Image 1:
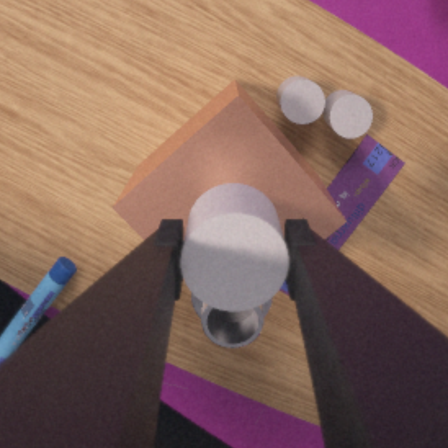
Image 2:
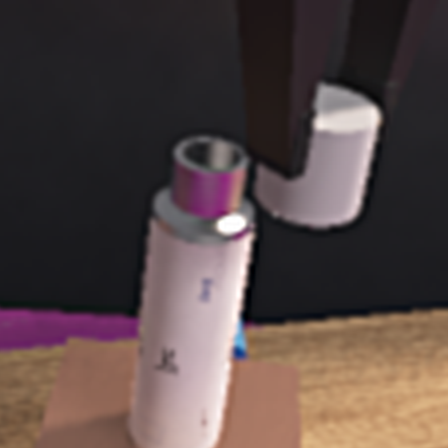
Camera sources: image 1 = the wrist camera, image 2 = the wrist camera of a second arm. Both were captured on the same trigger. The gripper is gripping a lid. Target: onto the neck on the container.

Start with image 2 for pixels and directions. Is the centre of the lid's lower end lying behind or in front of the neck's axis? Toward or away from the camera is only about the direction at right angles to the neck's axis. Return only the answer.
In front
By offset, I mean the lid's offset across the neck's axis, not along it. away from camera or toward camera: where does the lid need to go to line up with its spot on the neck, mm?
away from camera, 21.5 mm
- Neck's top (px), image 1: (232, 322)
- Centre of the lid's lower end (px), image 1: (233, 226)
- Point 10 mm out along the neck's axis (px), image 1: (233, 338)
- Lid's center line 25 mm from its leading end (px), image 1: (234, 261)
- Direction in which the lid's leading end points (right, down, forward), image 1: [0.00, -0.32, 0.95]
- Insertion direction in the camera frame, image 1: [0.00, -0.32, 0.95]
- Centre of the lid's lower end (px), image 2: (306, 198)
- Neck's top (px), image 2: (211, 154)
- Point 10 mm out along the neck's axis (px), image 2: (215, 123)
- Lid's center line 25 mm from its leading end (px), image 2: (323, 113)
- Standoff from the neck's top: 2.9 mm
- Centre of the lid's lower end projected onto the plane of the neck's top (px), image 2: (304, 207)
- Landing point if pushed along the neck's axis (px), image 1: (233, 223)
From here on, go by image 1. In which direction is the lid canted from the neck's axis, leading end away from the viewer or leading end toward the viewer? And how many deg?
0°
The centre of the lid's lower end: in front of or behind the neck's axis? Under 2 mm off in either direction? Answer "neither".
In front
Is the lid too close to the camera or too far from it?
Too close
